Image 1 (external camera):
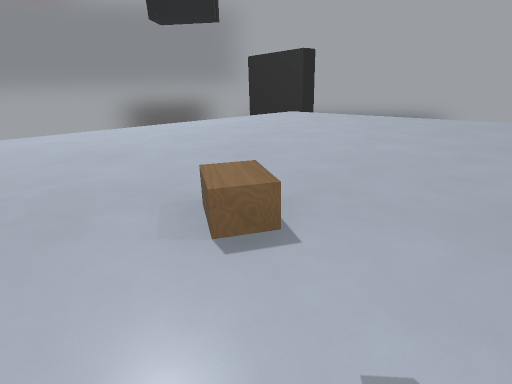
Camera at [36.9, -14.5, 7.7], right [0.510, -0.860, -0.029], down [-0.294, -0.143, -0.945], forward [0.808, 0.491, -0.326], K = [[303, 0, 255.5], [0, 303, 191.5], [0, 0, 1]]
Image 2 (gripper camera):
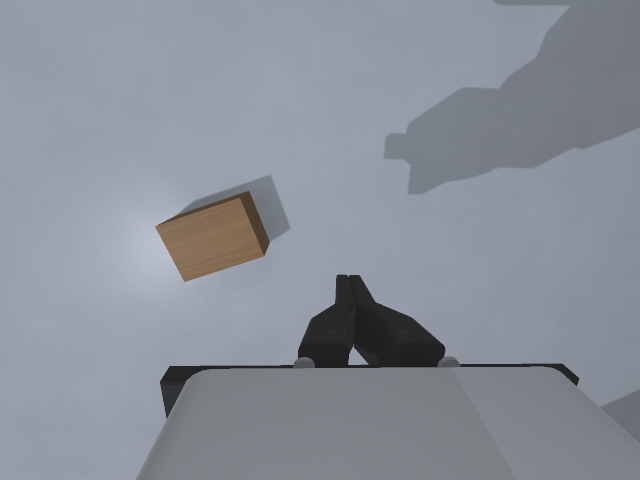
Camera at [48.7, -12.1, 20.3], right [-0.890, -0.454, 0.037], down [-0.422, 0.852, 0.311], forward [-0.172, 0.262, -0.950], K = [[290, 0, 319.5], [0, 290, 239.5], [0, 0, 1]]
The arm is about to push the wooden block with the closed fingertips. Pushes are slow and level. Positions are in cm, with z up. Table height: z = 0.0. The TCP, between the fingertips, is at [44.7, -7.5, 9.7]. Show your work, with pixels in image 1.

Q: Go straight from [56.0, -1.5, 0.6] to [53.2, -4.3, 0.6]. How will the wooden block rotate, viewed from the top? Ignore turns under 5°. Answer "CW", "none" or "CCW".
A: Center of mass: [236, 194]
Path: [240, 182] to [251, 199]
Looking along the push, its line passes 1.2 cm left of the center of mass.
Pushing on the left turns it clockwise.
Answer: CW
